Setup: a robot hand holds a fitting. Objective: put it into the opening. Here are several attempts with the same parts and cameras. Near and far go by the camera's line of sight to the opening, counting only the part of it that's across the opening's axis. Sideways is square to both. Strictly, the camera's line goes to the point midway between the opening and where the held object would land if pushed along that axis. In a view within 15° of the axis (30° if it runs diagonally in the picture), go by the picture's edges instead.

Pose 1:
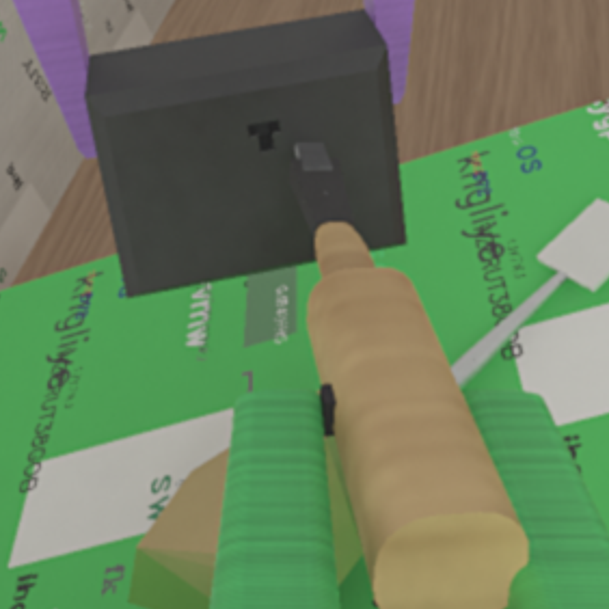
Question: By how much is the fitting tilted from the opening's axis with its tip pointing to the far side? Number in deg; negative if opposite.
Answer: 3

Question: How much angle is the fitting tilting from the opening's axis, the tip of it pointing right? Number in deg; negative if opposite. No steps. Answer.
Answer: 0

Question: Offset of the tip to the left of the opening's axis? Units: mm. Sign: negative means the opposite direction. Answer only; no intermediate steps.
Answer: -5

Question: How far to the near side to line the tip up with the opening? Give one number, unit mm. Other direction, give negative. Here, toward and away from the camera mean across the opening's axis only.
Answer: 4

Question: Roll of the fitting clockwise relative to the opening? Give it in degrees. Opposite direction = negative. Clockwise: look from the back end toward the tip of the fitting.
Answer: 9
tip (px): (308, 154)
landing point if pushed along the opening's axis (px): (307, 151)

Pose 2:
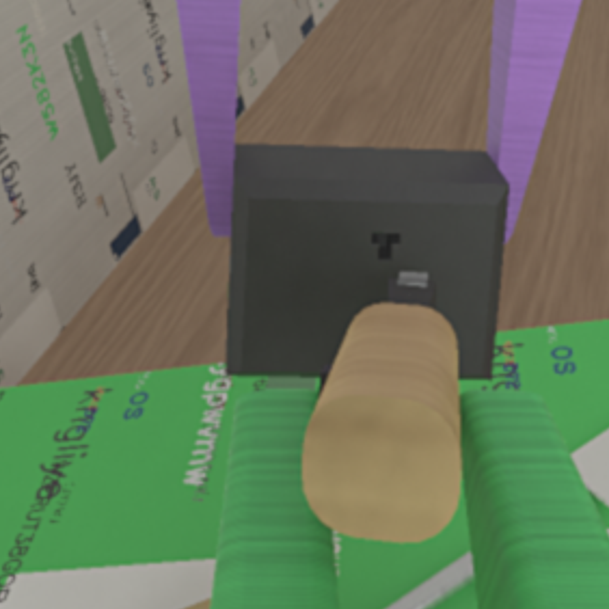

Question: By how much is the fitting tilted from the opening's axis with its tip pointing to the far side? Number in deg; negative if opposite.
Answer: 19

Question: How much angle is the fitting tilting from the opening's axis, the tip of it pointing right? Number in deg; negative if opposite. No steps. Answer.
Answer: 6

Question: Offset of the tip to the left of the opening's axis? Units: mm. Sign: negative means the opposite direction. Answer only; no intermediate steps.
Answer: -2

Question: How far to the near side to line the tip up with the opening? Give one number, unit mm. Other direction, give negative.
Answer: 2

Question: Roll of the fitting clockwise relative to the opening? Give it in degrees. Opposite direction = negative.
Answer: -1
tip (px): (413, 286)
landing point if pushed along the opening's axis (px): (402, 253)

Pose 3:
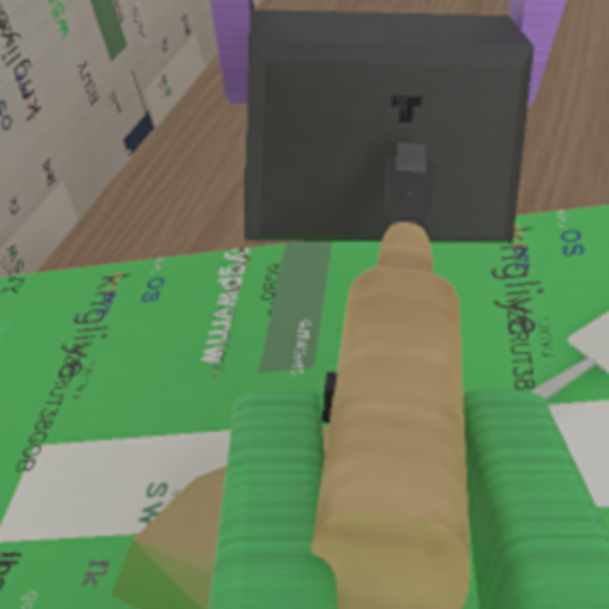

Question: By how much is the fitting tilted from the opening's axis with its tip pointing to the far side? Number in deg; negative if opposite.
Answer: 4

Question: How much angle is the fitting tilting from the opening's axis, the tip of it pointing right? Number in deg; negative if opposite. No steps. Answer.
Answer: 10

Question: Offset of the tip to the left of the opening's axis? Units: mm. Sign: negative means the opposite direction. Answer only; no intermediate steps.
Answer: 2

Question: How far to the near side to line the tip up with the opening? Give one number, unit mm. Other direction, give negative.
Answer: 2

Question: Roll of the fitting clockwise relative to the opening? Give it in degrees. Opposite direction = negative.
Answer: 0
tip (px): (410, 155)
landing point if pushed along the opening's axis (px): (400, 128)

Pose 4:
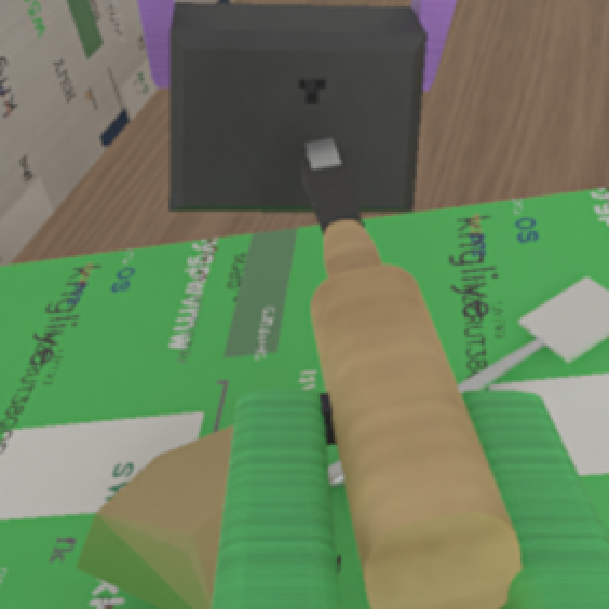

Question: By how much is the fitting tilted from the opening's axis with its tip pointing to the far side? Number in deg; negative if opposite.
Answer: -1

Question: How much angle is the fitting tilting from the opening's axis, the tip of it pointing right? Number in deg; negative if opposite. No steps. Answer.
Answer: -2

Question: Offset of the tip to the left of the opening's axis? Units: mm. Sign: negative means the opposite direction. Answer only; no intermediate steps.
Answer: 1

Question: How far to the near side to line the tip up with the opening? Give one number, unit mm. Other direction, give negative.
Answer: -1

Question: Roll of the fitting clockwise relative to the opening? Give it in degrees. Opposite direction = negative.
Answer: -10
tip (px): (320, 152)
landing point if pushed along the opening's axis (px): (306, 86)

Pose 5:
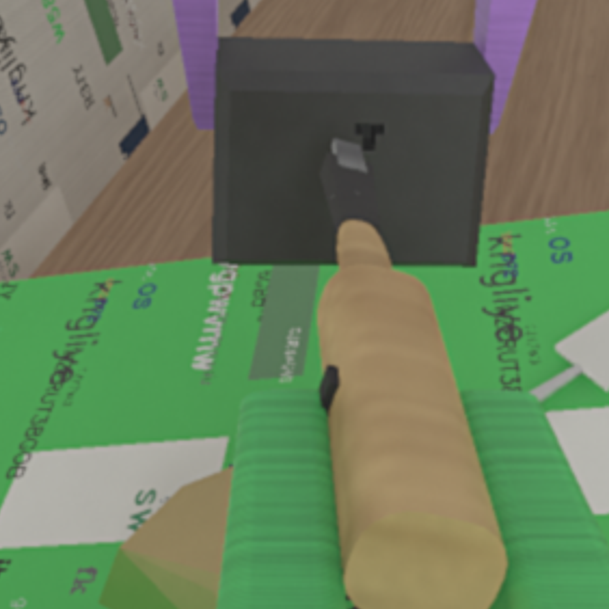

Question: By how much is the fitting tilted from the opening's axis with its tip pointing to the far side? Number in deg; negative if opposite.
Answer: 0

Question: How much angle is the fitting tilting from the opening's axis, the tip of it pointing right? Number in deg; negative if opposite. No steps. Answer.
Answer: 0

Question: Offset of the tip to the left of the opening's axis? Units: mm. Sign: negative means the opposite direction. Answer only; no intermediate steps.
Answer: 4

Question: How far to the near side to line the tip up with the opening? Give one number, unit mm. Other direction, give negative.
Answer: -3

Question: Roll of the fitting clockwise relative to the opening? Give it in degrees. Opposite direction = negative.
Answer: 15
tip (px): (343, 153)
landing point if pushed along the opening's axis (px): (336, 124)
